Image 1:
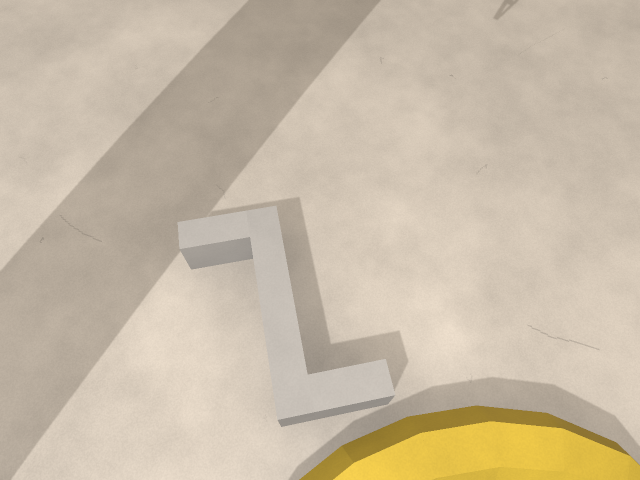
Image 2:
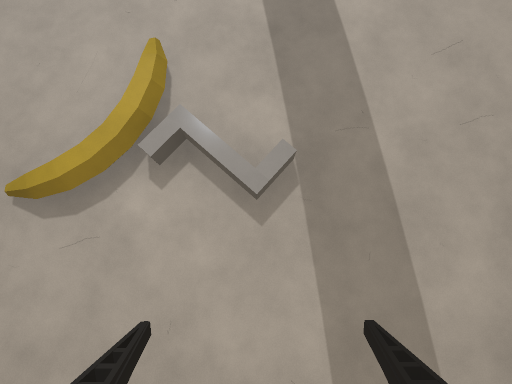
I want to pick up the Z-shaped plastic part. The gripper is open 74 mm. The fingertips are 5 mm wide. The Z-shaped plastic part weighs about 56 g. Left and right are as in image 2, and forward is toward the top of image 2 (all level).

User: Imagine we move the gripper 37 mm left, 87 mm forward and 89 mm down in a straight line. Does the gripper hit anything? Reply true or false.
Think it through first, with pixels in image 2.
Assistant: Path of the gripper's tip: (257, 327) to (204, 165)
Height above the table: 144 mm to 55 mm
Nothing is in the way.
Answer: false
